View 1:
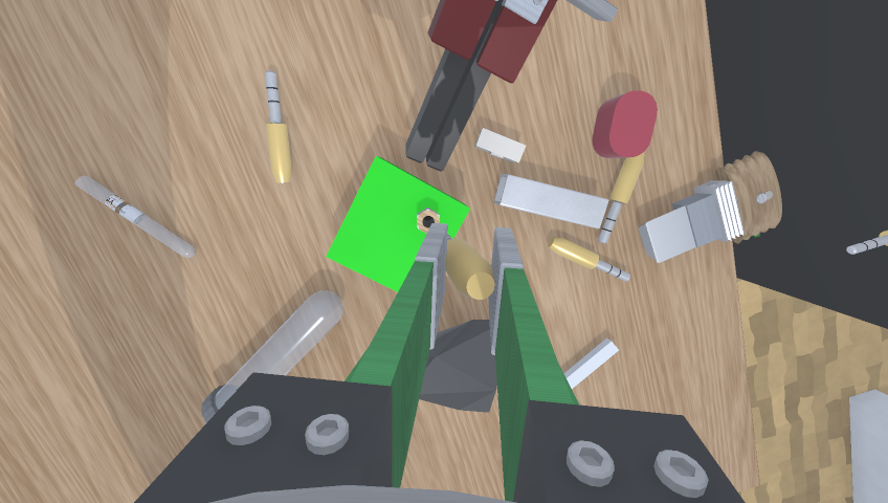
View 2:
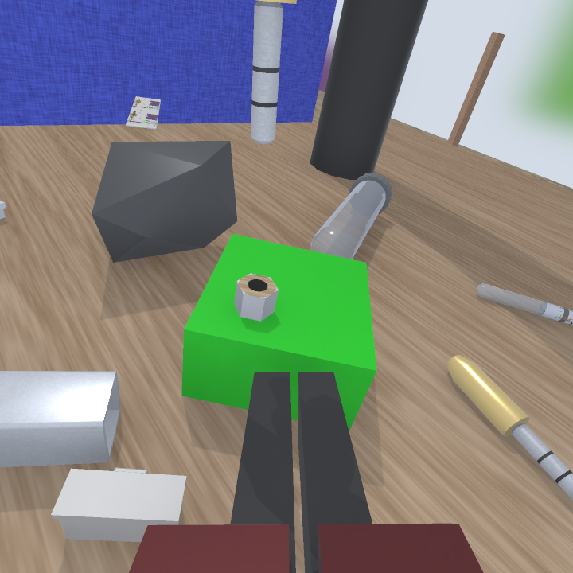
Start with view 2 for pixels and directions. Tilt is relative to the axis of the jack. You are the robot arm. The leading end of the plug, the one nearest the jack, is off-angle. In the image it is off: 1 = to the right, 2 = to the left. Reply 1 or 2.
1

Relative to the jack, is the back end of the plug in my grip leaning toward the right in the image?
No

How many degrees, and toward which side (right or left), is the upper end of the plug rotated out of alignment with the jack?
5° to the left

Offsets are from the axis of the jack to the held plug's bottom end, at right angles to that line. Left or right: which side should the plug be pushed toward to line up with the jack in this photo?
right

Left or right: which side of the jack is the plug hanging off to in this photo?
left

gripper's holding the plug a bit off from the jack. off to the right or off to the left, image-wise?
to the left

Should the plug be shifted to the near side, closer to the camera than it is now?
No

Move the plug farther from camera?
Yes
